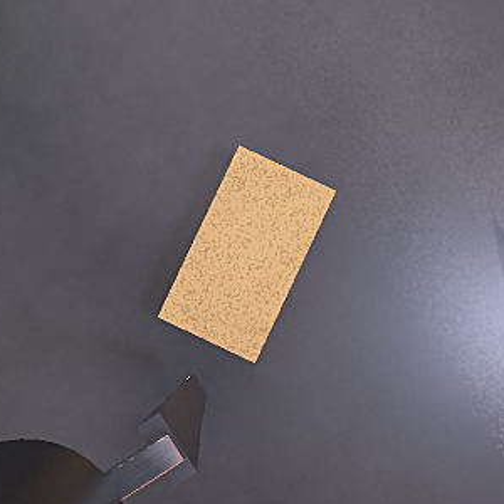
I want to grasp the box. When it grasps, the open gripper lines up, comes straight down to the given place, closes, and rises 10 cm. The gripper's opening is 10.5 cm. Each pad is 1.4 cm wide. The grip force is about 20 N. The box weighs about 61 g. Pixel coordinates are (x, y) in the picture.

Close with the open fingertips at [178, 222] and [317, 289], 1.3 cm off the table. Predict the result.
It's held firmly, and lifts cleanly.
